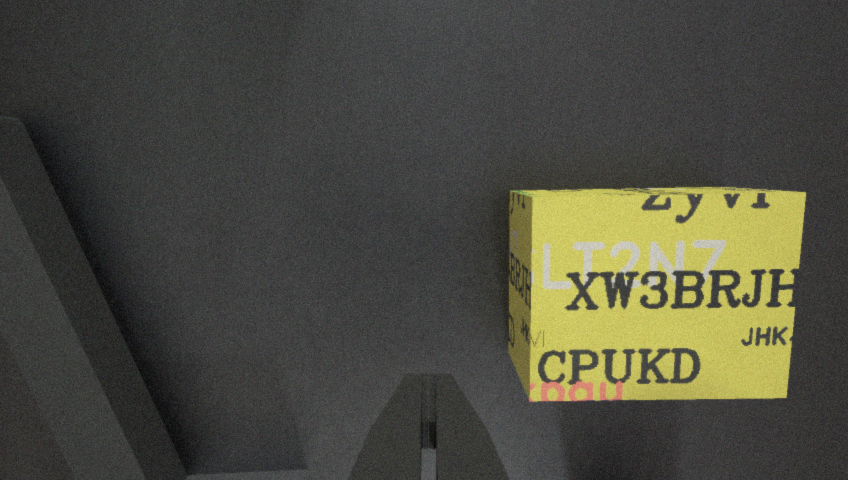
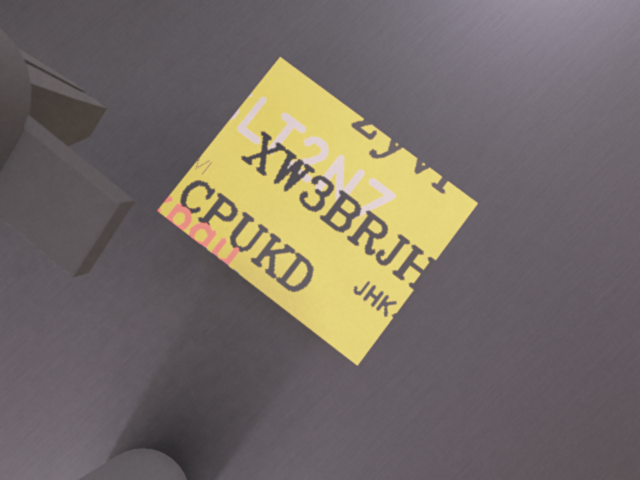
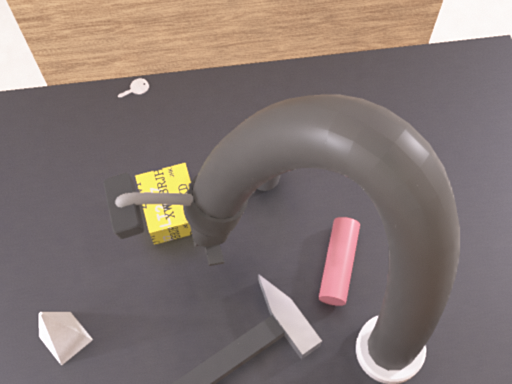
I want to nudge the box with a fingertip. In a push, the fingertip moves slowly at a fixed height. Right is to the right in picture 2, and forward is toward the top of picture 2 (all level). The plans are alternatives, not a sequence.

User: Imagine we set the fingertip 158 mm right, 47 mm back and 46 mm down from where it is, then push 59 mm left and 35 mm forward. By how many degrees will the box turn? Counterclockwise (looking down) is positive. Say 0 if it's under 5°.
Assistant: 15

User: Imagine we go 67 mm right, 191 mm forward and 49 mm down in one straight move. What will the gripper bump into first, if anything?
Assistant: The pyramid

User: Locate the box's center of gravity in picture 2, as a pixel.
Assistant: (318, 215)

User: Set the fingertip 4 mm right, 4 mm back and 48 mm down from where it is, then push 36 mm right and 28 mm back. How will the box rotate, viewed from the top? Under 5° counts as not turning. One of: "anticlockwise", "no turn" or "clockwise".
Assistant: anticlockwise

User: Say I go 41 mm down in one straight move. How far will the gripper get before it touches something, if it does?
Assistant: All the way
